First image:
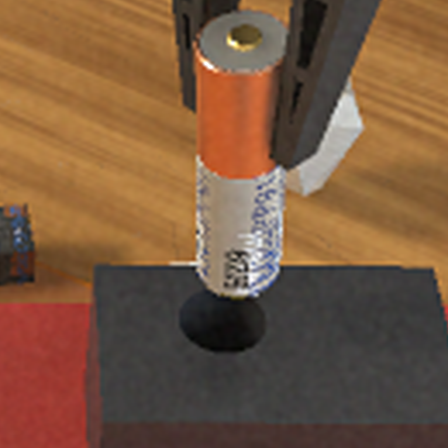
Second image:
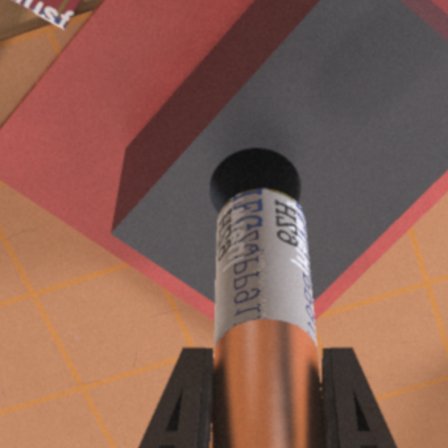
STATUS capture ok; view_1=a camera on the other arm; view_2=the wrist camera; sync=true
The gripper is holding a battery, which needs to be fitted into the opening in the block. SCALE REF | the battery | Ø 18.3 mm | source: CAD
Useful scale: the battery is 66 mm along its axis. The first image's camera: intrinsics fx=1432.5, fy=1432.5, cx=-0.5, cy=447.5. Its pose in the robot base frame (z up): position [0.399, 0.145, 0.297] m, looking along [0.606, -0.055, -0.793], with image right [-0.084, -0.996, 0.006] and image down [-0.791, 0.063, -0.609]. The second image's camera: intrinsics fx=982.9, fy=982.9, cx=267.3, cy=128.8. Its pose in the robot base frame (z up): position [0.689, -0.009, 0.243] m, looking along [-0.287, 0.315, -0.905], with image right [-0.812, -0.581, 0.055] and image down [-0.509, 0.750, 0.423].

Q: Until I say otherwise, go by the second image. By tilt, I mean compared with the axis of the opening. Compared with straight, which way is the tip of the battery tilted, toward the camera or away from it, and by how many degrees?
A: Toward the camera, 8°

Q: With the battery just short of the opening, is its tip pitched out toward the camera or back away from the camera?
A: Out toward the camera

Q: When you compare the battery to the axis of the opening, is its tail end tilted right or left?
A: left

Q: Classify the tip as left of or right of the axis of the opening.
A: right

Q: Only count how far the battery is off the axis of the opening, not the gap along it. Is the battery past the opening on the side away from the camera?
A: No
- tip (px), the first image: (238, 267)
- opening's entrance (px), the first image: (222, 320)
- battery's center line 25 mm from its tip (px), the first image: (240, 189)
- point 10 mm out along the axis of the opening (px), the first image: (228, 290)
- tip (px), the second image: (261, 223)
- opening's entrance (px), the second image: (255, 189)
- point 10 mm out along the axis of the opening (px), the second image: (257, 211)
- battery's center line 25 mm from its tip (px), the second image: (264, 307)
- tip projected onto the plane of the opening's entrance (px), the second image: (257, 184)
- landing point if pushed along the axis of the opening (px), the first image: (227, 319)
